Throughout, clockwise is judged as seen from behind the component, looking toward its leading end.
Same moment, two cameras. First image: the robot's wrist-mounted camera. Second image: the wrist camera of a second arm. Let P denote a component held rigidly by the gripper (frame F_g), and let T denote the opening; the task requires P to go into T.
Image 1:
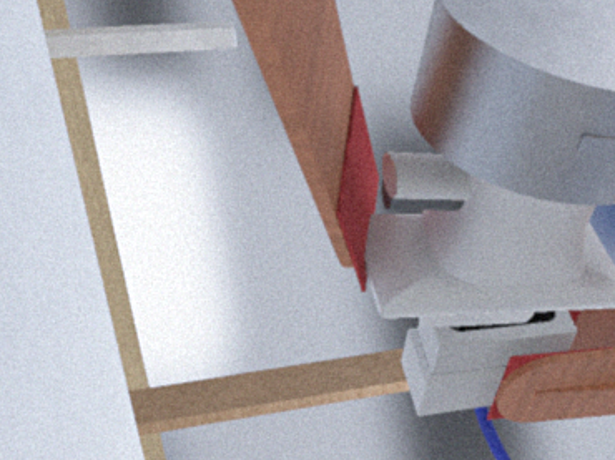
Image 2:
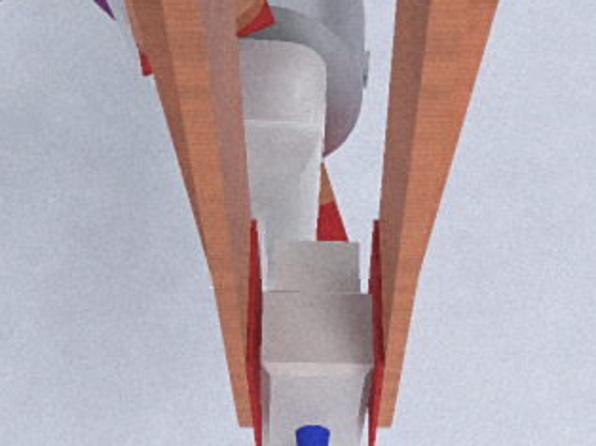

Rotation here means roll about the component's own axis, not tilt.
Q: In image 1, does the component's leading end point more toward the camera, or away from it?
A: away

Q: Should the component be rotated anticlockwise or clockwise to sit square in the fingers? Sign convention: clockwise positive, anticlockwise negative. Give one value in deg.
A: 21

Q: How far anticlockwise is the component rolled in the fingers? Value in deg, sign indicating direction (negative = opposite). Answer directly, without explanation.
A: 21

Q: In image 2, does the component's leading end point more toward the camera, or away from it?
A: toward
